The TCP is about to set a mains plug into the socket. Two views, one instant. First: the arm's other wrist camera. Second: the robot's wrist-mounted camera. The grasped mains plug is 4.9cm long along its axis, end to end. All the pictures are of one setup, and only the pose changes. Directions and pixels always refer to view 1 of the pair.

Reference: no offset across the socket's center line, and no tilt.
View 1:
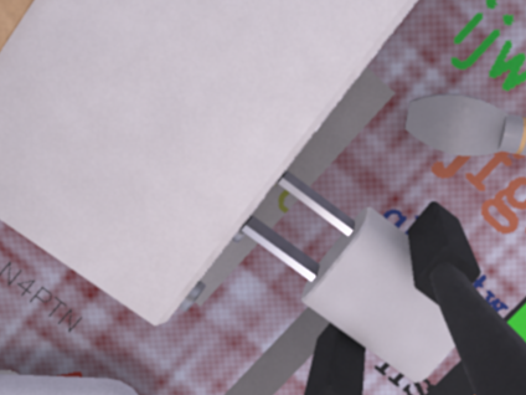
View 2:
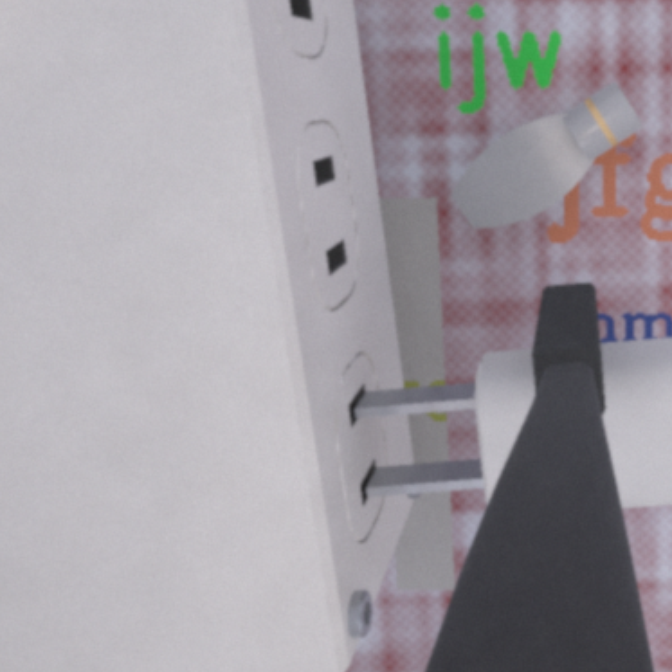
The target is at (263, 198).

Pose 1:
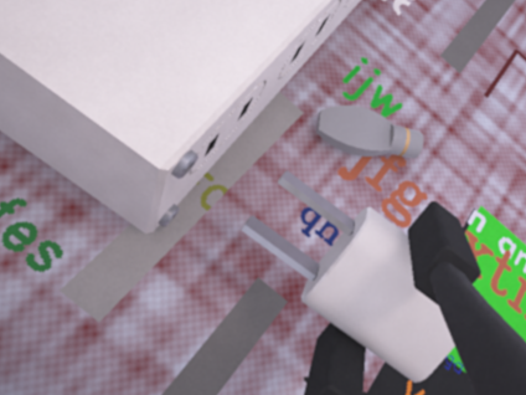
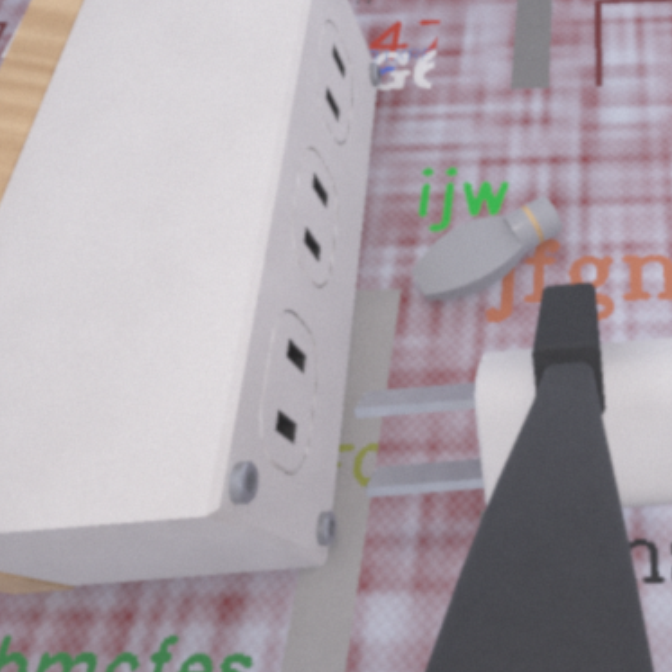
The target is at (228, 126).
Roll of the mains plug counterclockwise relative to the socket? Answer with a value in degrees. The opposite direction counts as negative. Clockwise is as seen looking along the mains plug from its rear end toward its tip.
42
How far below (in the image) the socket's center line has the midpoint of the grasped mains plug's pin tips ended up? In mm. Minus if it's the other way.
8.1
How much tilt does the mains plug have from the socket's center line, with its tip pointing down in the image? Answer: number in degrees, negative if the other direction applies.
0
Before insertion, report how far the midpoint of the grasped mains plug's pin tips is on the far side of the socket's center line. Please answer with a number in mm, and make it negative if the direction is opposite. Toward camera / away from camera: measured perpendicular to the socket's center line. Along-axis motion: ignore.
-14.7
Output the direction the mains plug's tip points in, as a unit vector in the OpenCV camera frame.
[-0.78, -0.61, -0.11]

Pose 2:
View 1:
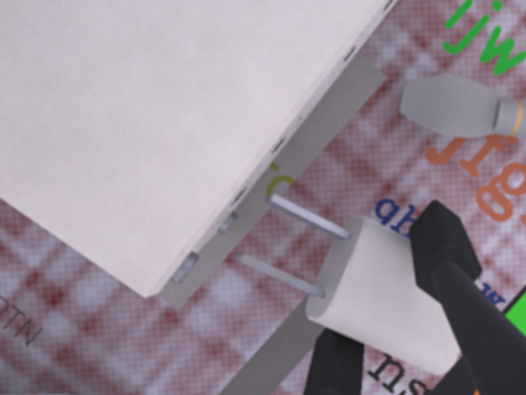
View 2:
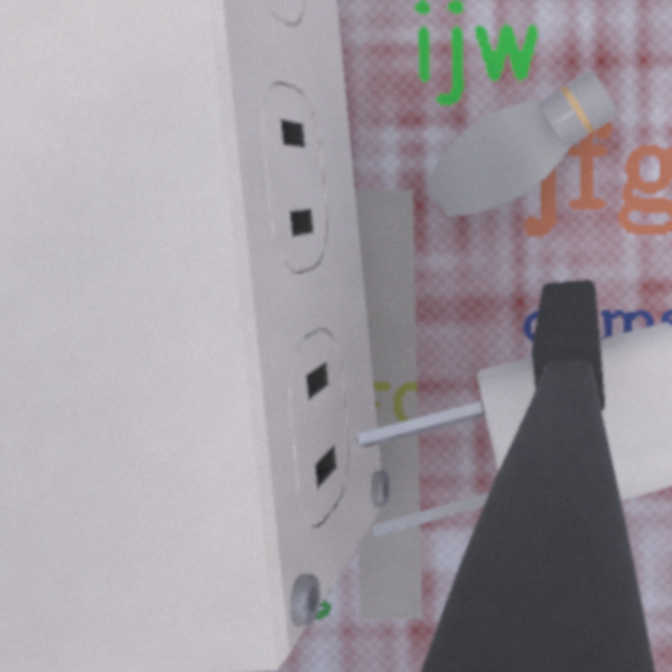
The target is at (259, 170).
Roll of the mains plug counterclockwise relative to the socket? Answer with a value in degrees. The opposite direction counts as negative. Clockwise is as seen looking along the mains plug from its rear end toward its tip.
-23
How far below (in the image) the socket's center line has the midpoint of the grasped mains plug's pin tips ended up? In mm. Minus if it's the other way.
9.4
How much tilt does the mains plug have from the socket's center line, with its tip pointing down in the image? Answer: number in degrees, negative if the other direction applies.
10
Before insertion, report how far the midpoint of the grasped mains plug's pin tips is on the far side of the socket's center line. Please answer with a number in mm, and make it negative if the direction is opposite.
1.7
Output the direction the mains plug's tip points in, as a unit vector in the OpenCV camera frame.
[-0.83, -0.48, -0.29]
